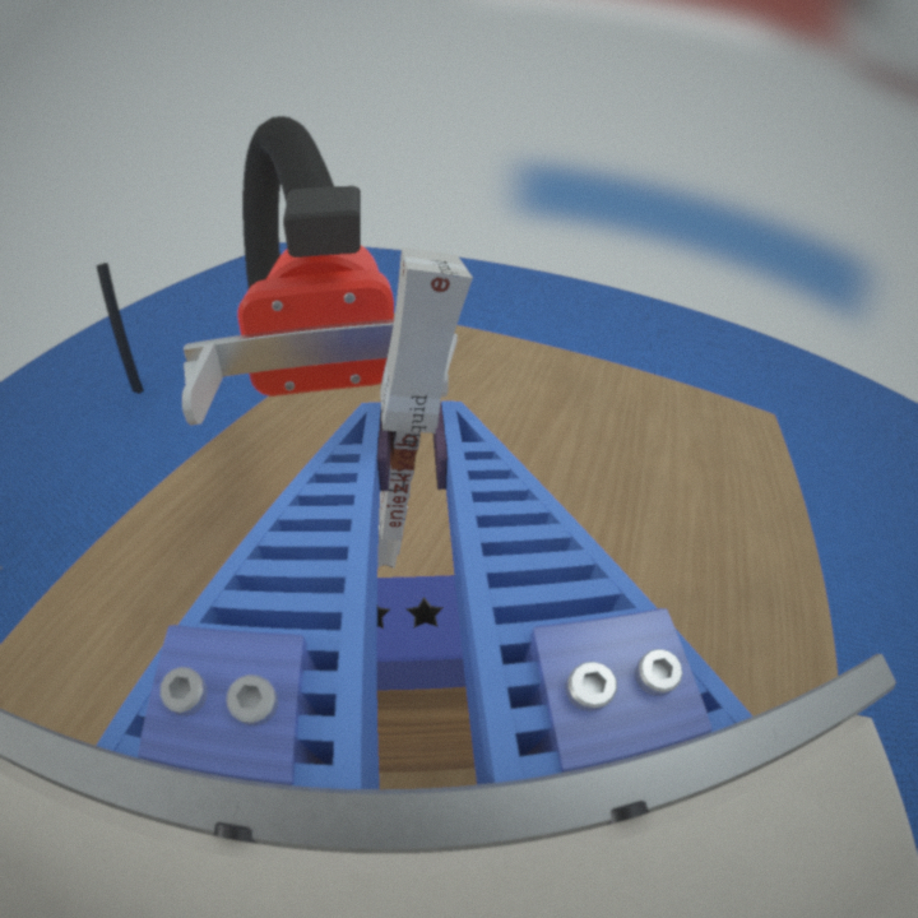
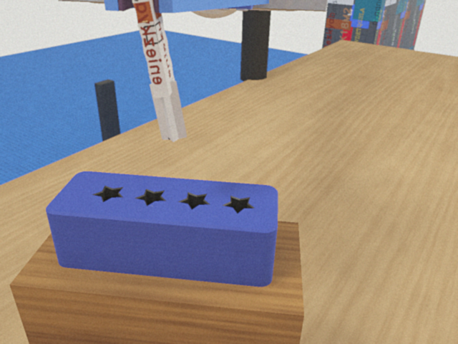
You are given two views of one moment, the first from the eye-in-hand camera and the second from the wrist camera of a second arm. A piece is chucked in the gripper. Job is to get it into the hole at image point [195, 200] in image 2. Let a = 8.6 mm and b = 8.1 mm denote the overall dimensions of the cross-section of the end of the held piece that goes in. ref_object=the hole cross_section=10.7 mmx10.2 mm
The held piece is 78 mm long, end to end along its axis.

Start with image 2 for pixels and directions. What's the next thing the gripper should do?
Tilt the piece's top 8.7° to the right and 2.5° nearer to the camera, pivoting on its tip. Turn it 4.7° clockwise, as seen from its top. Shift the piece 6.2 mm to the right and 1.0 mm further from the camera. Then guide it straight in.
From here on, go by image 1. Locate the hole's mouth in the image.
(372, 614)
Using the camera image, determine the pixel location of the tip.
(383, 557)
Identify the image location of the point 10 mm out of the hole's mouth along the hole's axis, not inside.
(368, 597)
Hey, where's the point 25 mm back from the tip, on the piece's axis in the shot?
(393, 492)
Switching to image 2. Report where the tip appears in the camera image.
(175, 136)
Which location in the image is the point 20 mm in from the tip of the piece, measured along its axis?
(163, 78)
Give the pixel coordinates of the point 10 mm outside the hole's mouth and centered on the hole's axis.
(194, 177)
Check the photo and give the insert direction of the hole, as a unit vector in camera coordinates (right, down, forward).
[-0.02, 0.87, 0.49]
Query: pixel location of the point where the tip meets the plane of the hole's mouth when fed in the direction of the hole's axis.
(178, 202)
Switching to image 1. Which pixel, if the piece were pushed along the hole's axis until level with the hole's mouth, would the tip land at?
(390, 608)
